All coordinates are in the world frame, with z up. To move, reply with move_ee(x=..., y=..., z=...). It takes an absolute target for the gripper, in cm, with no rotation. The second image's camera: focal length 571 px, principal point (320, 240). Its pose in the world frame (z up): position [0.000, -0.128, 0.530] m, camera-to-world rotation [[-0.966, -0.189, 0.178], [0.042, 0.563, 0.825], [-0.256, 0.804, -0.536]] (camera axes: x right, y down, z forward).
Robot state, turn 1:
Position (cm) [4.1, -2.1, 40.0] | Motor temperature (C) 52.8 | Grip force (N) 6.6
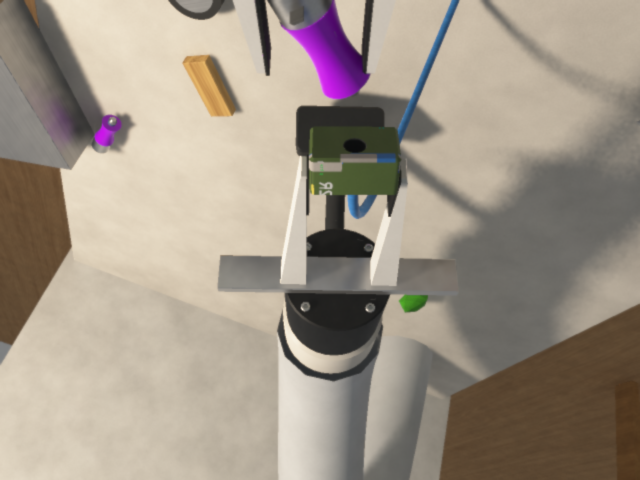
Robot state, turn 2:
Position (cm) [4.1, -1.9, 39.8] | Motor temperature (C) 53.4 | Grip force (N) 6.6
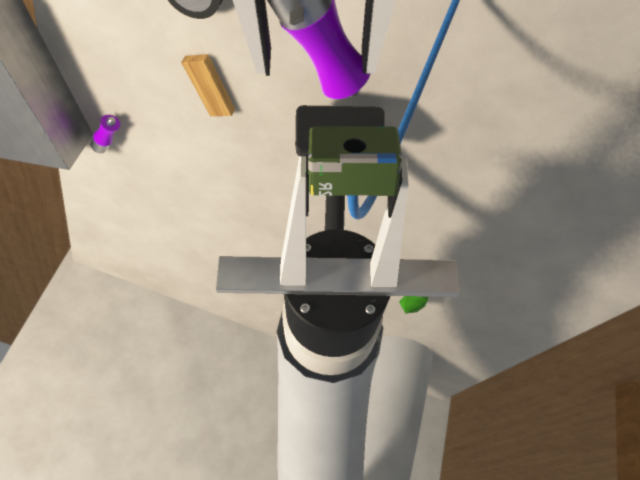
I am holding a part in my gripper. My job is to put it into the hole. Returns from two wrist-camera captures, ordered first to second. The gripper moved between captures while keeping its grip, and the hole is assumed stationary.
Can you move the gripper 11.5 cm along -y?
move_ee(x=4.1, y=-13.4, z=39.8)
